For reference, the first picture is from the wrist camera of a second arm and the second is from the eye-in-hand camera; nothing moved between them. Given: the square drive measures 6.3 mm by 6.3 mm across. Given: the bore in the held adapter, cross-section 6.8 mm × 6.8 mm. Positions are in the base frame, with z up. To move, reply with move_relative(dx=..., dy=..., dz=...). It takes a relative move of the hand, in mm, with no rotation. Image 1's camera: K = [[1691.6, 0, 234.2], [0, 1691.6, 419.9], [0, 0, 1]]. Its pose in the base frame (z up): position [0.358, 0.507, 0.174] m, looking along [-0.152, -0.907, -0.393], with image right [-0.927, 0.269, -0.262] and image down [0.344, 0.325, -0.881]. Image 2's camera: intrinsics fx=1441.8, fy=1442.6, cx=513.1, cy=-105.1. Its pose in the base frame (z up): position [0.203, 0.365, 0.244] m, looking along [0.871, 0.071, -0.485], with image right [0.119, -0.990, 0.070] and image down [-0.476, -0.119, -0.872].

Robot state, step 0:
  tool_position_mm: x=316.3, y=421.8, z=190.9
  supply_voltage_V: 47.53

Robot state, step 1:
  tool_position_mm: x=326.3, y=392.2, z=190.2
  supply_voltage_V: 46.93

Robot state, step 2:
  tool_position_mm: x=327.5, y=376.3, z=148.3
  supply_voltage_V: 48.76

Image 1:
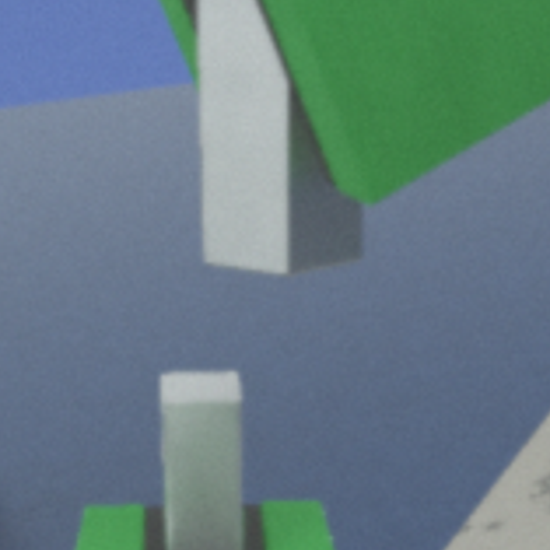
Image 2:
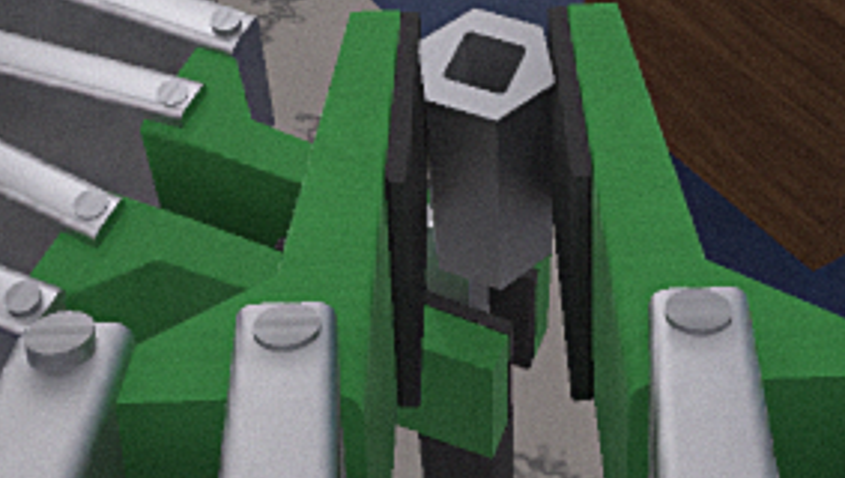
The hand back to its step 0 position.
move_relative(dx=-11.2, dy=45.5, dz=42.6)
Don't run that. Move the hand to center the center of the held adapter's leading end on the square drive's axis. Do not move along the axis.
move_relative(dx=8.6, dy=6.1, dz=1.9)
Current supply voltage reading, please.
48.76 V
